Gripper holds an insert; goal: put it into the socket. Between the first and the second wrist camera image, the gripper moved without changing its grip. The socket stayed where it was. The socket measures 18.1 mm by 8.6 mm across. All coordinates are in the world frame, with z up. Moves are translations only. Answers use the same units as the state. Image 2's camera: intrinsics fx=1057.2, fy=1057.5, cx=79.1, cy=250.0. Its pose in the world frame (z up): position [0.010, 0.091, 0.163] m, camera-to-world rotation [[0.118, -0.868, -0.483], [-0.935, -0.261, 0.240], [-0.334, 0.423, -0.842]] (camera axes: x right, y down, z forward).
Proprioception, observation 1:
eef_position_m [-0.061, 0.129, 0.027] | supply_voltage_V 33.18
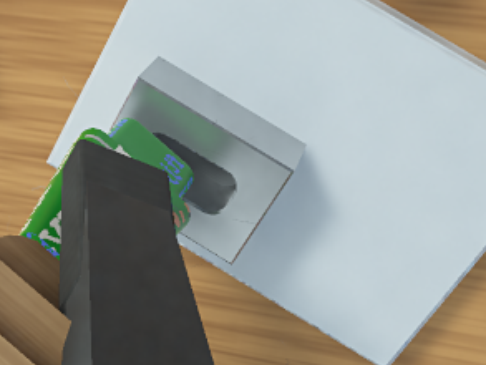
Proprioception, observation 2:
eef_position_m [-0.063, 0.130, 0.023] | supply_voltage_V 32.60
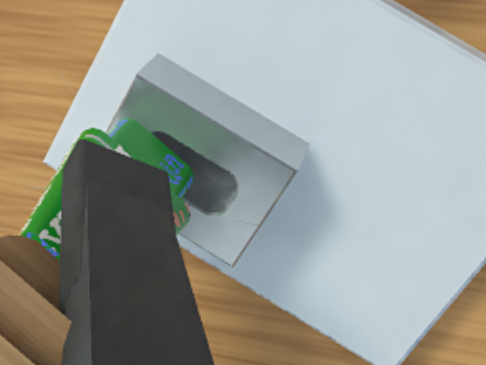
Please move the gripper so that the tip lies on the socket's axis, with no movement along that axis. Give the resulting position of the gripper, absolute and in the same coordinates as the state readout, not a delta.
[-0.065, 0.124, 0.023]

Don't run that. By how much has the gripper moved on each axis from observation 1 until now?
[-0.002, 0.001, -0.004]

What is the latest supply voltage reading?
32.60 V

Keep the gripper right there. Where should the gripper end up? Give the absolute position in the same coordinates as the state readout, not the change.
[-0.063, 0.130, 0.023]
